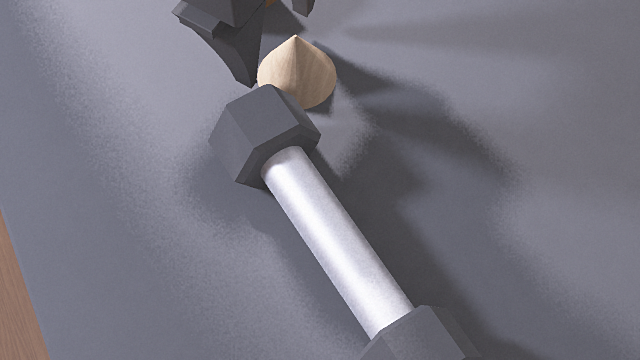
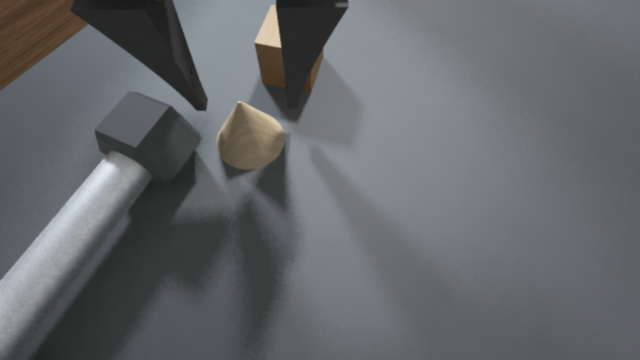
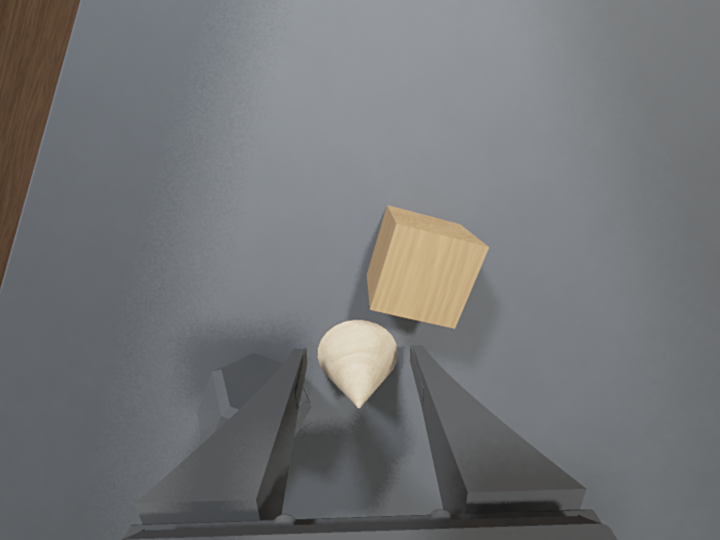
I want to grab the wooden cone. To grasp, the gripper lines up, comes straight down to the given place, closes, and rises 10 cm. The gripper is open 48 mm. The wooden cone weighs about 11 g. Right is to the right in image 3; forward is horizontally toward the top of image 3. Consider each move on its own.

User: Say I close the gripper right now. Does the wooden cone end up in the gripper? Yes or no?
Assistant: No

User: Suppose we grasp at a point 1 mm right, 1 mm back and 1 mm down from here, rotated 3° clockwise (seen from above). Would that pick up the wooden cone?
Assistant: No

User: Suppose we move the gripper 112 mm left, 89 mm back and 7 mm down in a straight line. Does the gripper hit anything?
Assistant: Yes.

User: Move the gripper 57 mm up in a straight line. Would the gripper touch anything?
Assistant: No
